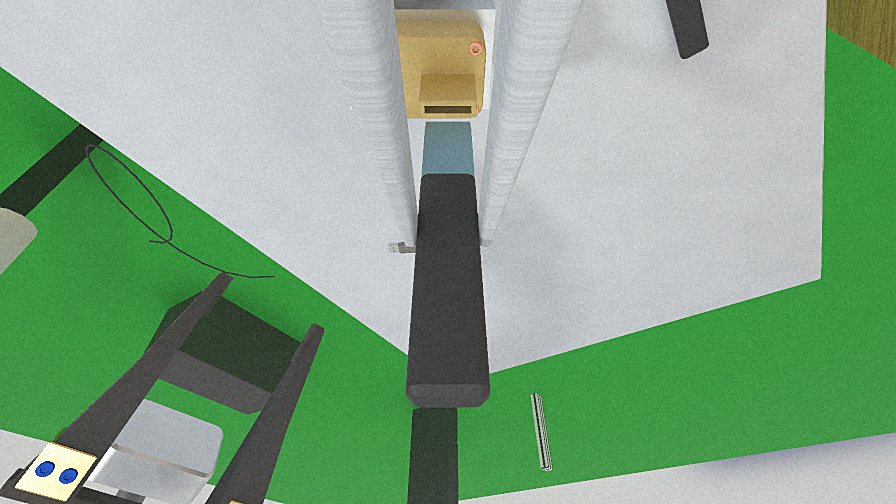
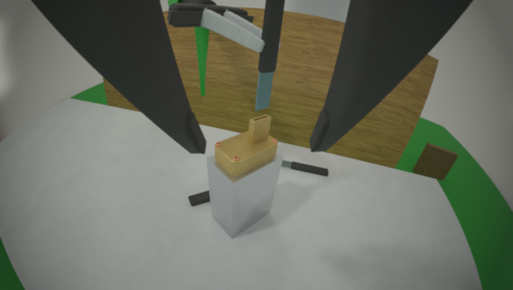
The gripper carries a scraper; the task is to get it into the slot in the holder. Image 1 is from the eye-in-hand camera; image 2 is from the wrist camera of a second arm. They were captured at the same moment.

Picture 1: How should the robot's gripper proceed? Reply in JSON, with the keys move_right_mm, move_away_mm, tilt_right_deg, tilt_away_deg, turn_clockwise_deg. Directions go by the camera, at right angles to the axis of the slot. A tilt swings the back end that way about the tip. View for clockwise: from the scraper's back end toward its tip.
{"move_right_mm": 0.0, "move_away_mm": 0.0, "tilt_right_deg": 0, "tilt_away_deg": 0, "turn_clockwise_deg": 0}
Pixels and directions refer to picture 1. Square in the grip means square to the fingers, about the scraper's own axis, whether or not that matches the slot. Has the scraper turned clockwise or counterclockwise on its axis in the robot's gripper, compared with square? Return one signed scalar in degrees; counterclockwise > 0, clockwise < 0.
0.0
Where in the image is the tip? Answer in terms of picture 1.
x=448, y=122
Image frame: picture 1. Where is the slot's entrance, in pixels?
x=448, y=109
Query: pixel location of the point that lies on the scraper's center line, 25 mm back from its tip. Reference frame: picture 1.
x=448, y=154
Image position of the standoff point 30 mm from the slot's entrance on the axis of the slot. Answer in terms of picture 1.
x=448, y=145
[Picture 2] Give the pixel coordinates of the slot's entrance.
x=260, y=118
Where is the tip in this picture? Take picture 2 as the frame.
x=261, y=109
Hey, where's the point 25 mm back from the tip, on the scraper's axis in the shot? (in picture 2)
x=264, y=87
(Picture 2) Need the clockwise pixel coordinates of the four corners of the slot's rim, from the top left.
x=252, y=119, x=266, y=115, x=268, y=116, x=254, y=120
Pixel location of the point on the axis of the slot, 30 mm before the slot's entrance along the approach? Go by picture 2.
x=263, y=93
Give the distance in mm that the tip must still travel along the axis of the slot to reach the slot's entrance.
11 mm
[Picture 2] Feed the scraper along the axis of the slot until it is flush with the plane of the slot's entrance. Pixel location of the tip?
x=260, y=118
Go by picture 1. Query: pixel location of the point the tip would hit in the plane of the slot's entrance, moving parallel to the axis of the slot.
x=448, y=109
